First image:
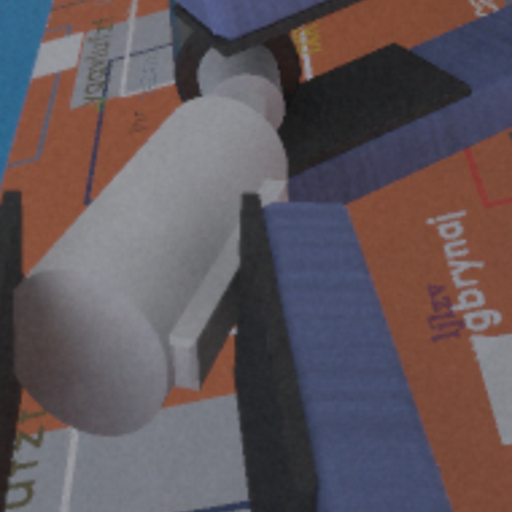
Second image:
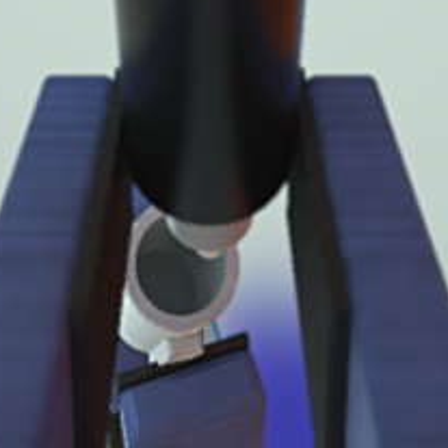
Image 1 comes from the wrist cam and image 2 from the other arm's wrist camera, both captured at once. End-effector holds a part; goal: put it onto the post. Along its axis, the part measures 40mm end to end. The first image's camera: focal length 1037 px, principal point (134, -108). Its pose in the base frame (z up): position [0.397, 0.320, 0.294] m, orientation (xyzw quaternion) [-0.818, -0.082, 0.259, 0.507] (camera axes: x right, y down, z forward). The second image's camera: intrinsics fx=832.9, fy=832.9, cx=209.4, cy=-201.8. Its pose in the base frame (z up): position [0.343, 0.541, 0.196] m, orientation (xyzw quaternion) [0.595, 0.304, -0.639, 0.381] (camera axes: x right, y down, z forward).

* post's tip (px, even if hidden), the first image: (251, 136)
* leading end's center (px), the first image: (223, 157)
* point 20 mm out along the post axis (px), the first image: (269, 221)
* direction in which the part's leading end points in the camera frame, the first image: [0.40, -0.21, 0.89]
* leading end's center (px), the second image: (181, 262)
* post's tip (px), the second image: (209, 244)
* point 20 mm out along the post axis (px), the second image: (209, 325)
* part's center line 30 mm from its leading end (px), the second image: (161, 289)
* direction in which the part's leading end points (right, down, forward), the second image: [0.14, -0.60, -0.79]
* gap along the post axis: 10.5 mm
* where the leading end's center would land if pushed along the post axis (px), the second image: (179, 217)
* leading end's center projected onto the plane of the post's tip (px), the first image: (217, 117)
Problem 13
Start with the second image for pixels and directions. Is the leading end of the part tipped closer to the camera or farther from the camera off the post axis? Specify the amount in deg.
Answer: closer, 22.0°
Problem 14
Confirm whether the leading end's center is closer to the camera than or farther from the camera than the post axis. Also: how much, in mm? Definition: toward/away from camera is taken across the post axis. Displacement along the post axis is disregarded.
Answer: farther, 3.8 mm
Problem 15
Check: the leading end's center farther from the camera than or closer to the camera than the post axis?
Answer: farther
